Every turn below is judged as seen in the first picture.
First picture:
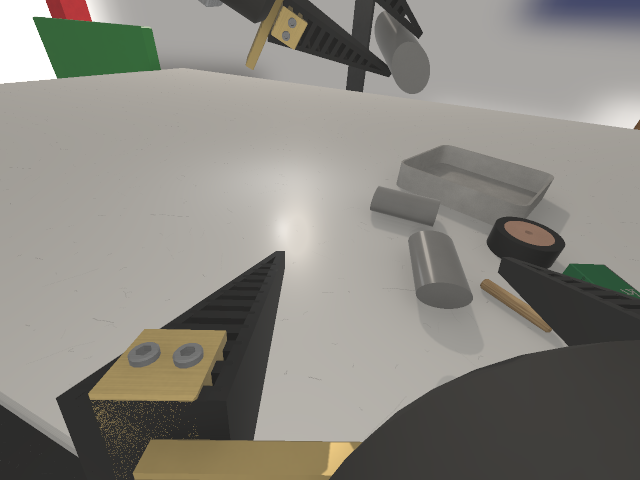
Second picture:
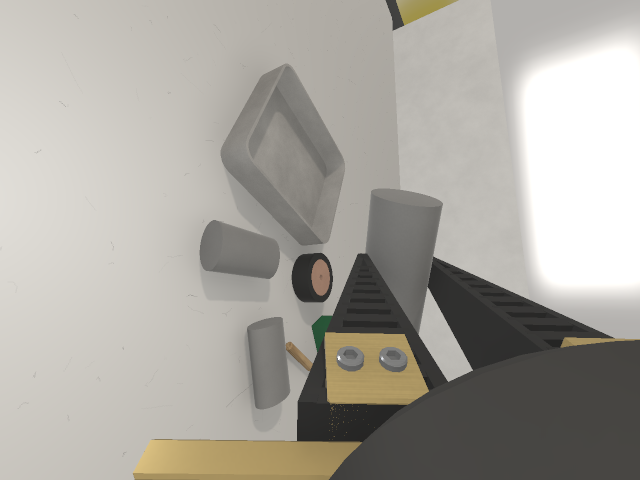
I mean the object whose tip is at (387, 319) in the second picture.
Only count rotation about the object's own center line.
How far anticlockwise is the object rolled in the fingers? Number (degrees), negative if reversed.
-23
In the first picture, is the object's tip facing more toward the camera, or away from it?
toward
